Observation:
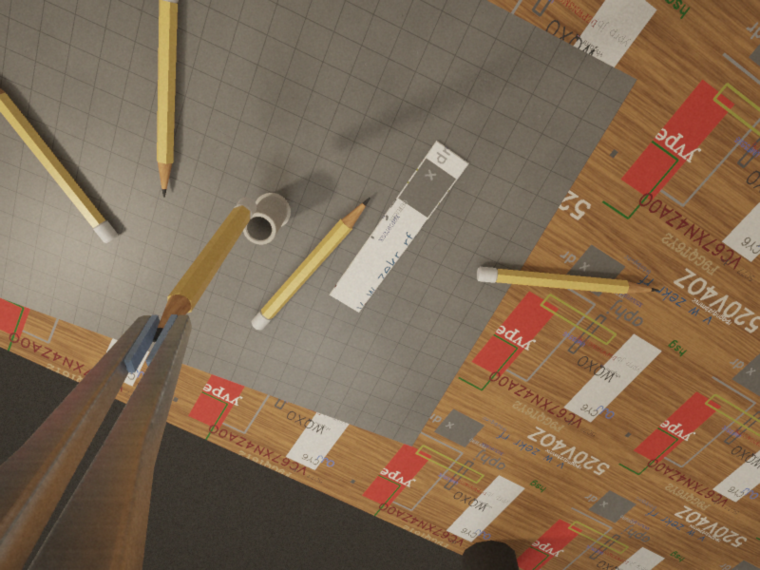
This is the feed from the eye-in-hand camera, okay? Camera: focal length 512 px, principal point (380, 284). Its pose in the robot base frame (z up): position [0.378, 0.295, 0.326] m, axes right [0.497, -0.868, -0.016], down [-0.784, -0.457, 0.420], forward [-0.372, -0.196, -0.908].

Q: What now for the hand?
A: Swing the grasped pencil's back end 5° toward the top of the picture, pivoting on its leading end. Shift the grasped pencil 18.9 mm toward the bottom of the picture. Then push it straight in.
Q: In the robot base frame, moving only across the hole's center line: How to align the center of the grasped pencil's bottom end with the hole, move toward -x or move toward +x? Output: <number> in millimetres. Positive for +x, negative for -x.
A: -16.0
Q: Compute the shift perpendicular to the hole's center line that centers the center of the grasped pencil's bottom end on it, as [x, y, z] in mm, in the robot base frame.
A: [-16.0, -10.0, 0.0]
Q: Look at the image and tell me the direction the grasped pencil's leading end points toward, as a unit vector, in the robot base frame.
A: [0.08, 0.03, -1.00]
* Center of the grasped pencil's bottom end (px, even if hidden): (247, 205)
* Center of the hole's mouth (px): (259, 228)
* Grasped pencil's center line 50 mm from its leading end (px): (220, 244)
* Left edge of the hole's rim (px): (246, 228)
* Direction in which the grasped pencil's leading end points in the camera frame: [0.03, -0.50, 0.87]
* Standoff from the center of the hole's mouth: 15.9 mm
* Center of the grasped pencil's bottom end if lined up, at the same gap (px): (252, 237)
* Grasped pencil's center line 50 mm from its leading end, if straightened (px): (220, 235)
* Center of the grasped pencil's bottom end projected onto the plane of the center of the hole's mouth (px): (254, 197)
